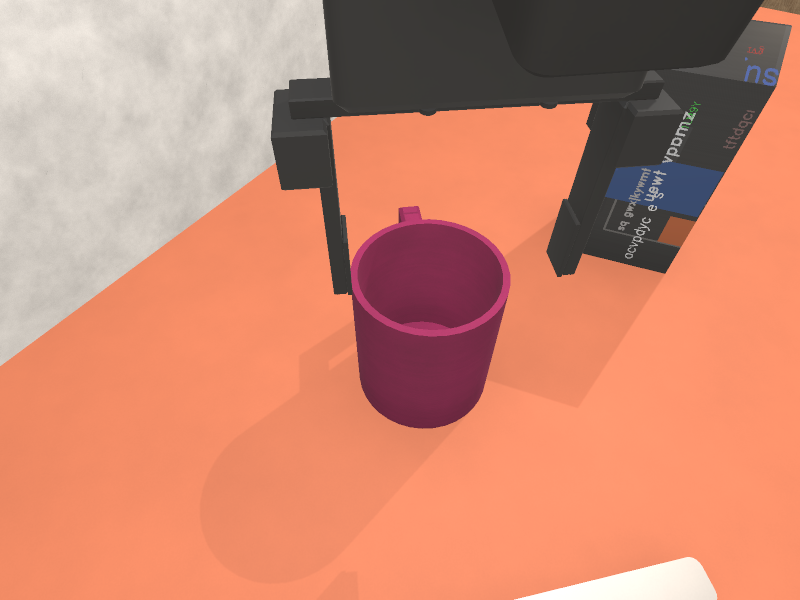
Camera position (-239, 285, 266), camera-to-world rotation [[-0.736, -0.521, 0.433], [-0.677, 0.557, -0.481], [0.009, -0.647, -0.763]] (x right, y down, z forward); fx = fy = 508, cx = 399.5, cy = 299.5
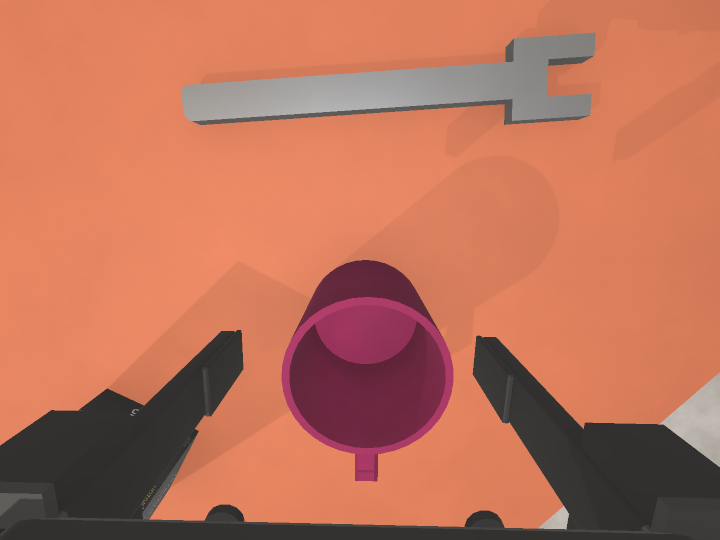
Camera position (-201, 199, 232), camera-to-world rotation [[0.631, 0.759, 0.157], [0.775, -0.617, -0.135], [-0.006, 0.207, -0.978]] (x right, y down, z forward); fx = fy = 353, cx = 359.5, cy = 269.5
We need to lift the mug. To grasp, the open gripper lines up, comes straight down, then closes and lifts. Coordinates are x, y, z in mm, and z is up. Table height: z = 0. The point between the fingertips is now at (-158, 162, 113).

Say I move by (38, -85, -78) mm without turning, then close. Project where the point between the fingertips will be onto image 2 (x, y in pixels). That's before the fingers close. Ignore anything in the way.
(293, 420)

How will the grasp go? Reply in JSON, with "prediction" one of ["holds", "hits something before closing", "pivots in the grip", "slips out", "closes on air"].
{"prediction": "hits something before closing"}
